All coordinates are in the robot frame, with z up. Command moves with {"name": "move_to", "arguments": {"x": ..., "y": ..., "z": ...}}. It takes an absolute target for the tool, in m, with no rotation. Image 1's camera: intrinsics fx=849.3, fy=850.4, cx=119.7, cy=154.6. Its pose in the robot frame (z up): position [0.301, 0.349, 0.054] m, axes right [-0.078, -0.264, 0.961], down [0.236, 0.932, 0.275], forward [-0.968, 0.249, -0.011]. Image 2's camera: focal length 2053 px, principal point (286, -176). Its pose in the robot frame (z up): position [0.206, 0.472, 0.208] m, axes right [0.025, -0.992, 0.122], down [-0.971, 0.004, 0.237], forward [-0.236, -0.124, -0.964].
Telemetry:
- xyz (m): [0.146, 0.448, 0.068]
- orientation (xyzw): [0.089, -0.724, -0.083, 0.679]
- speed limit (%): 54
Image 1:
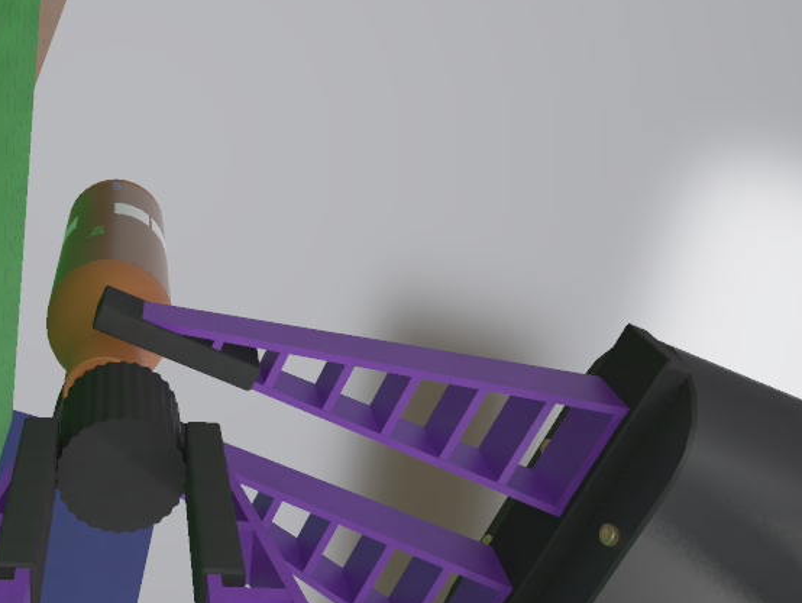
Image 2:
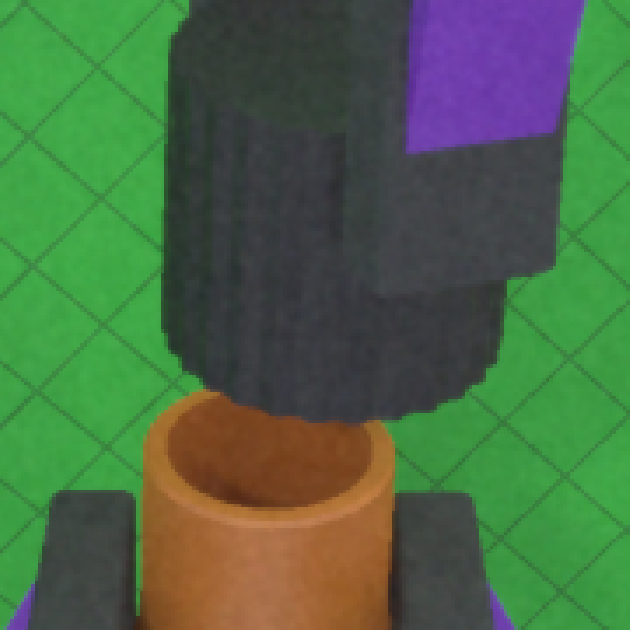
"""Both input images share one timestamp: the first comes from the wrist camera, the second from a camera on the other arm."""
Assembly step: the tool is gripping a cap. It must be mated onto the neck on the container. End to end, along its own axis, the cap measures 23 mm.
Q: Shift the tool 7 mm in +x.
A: {"name": "move_to", "arguments": {"x": 0.153, "y": 0.448, "z": 0.068}}

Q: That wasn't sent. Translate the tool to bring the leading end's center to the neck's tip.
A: {"name": "move_to", "arguments": {"x": 0.134, "y": 0.452, "z": 0.064}}
